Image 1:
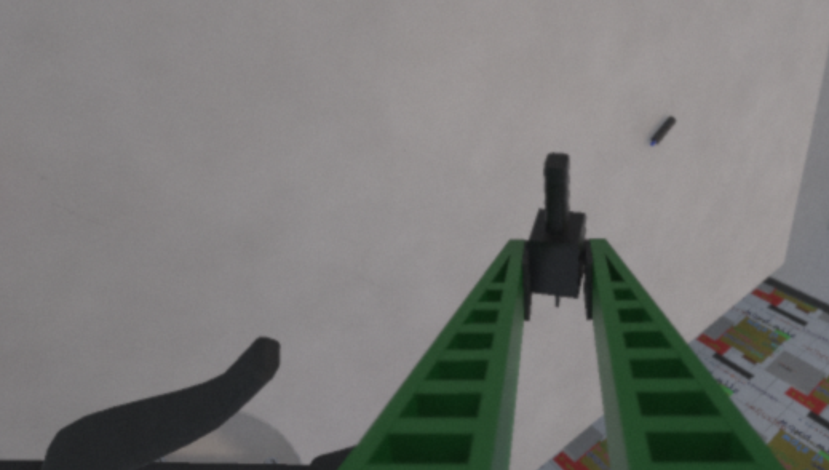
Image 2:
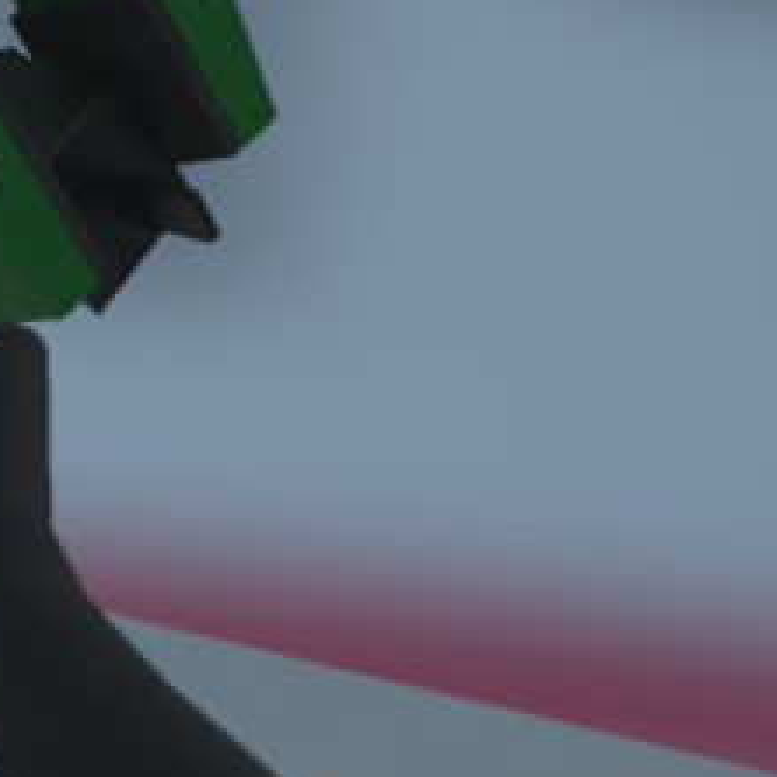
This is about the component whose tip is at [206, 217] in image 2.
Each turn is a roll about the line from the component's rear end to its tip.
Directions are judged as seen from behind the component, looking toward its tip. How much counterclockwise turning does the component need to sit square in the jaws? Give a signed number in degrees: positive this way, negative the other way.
10
